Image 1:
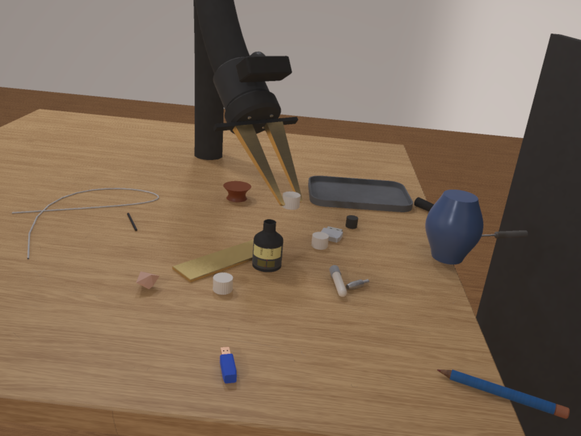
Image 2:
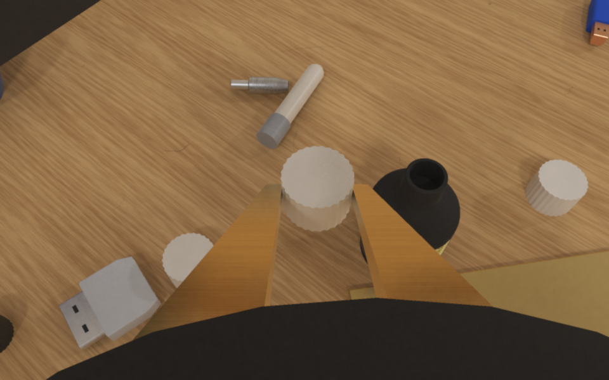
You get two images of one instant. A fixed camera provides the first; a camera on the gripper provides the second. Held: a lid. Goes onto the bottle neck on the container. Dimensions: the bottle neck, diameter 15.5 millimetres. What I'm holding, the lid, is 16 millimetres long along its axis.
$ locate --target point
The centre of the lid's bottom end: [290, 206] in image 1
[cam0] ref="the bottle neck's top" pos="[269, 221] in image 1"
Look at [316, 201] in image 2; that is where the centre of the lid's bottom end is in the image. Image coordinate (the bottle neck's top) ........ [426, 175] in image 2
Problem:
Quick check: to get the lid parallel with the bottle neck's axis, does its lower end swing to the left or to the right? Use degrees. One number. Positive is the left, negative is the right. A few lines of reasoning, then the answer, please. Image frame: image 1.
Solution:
Lower end at [290, 206]
10 mm back along its center line: [291, 199]
If it were straight, that would be at [291, 199]
The difference has a component of 0.0 px to the left
At about 0.79 px/mm, that's 0.0 / 0.79 = 0.0 mm
Its top leans asin(0.0 / 10) = 0° that way
=> 0
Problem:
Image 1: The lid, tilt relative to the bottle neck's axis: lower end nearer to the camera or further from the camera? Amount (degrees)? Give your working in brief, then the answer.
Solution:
If it were straight, the lid would be seen about 67° from end-on
It's seen about 68° from end-on
Its top leans 68 - 67 = 1° further from the camera, so its lower end points nearer to the camera
=> 1° nearer
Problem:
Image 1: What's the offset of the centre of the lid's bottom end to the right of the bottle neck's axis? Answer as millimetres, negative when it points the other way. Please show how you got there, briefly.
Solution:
Lower end at [290, 206], bottle neck at [269, 221]
Gap along the axis ≈ 7.4 mm
Pushed straight on, it lands at [290, 211]
Its miss has a component of 19.4 px to the right
Scale that way ≈ 0.8 px/mm
Offset = 19.4 / 0.8 = 24.2 mm
=> 24.2
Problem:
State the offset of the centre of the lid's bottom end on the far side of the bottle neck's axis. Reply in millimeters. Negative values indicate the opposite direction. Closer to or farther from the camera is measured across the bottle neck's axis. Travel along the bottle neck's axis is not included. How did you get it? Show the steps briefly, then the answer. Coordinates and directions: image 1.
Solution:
Image 1: lower end at [290, 206], bottle neck at [269, 221]
Image 2: lower end at [316, 201], bottle neck at [426, 175]
Let g be the gap along the axis, d the offset away from image 1's camera, and s the offset to the right in image 1
s ≈ 24.2 mm
In image 1 it looks 21.5 mm out along the axis: 0.91 g + 0.42 d - 0.01 s = 21.5
In image 2 it looks -20.7 mm out along the axis: 0.58 g - 0.8 d + 0.15 s = -20.7
Solving: g = 7.4 mm, d = 35.8 mm
=> 35.8
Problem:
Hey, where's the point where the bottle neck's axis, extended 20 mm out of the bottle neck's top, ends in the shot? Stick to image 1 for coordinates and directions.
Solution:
[271, 206]
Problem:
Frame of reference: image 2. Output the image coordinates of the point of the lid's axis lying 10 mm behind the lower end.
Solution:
[317, 185]
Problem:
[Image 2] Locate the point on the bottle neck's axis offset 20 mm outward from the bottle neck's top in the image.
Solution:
[440, 142]
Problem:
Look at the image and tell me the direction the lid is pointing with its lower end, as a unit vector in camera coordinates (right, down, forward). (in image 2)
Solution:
[0.00, 0.50, 0.86]
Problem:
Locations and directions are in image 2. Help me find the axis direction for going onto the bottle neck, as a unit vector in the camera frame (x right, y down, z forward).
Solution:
[0.00, 0.51, 0.86]
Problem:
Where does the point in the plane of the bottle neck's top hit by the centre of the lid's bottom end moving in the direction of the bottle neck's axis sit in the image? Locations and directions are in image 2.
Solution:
[316, 211]
